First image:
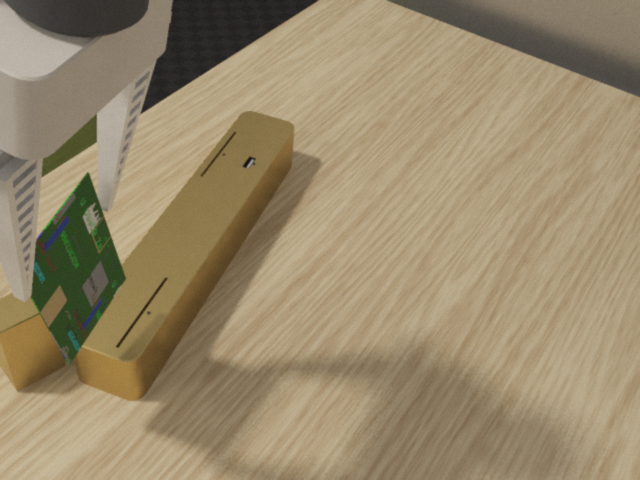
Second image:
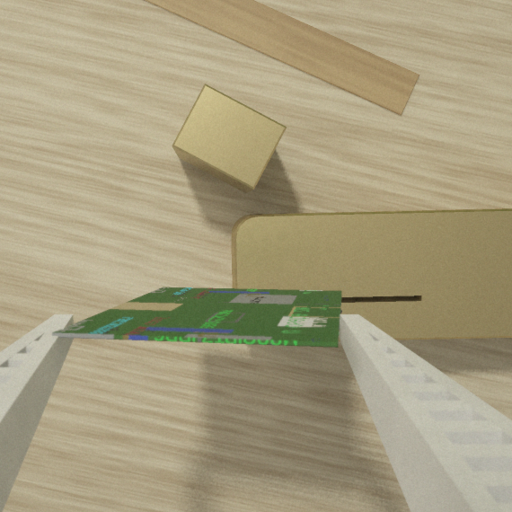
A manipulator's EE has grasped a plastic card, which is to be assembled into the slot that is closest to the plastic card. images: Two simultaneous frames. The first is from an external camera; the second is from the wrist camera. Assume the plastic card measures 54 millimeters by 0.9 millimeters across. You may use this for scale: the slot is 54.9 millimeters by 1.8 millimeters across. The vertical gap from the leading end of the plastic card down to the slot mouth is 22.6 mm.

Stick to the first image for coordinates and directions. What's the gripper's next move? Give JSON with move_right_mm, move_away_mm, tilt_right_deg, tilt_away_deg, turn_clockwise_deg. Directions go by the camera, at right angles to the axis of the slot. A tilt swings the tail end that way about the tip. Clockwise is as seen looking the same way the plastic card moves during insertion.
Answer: {"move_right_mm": 23.2, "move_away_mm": 20.4, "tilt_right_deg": 7, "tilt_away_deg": 8, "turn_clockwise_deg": -1}
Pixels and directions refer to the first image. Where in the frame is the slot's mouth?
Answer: x=142, y=311
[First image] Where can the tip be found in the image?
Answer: x=98, y=320
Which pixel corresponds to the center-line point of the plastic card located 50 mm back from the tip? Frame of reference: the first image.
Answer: x=74, y=265
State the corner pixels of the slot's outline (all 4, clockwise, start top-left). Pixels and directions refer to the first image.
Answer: x=164, y=277, x=167, y=278, x=118, y=347, x=115, y=346
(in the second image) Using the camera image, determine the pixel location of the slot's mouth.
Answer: x=338, y=300
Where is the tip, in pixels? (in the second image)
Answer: x=250, y=290
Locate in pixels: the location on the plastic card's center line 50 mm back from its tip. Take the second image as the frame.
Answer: x=222, y=313
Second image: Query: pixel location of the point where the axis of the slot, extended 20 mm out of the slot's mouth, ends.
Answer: x=350, y=308
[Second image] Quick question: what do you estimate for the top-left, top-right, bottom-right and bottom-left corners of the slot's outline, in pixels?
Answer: x=257, y=299, x=419, y=295, x=420, y=301, x=257, y=304
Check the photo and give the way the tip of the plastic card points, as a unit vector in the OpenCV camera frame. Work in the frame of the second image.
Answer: [0.19, -0.01, 0.98]
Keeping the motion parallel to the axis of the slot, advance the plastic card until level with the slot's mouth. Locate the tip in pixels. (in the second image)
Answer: x=246, y=282
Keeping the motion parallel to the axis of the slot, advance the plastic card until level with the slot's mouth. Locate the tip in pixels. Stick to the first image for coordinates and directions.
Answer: x=103, y=347
